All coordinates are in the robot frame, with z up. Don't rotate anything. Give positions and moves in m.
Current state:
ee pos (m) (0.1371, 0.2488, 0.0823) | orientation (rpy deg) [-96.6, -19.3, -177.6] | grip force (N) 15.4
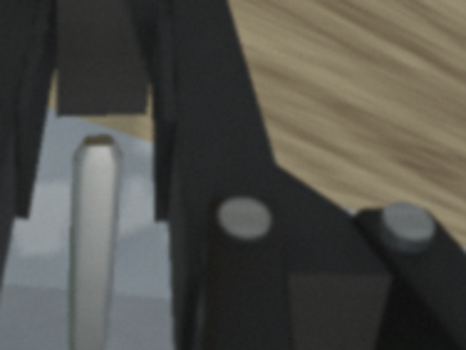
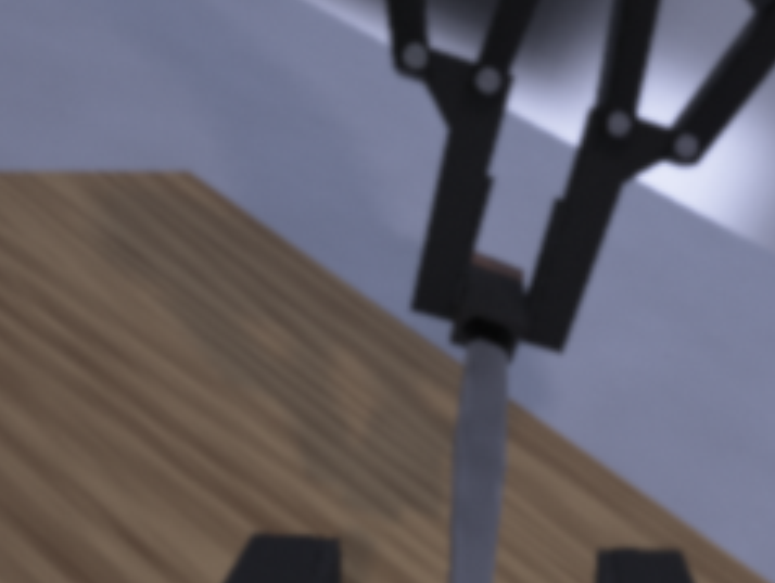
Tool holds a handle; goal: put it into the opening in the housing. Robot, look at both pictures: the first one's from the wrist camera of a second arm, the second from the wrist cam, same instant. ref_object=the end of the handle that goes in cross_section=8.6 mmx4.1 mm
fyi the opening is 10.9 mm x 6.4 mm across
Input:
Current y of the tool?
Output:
0.2488
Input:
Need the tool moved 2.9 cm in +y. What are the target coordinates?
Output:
(0.1371, 0.2778, 0.0823)
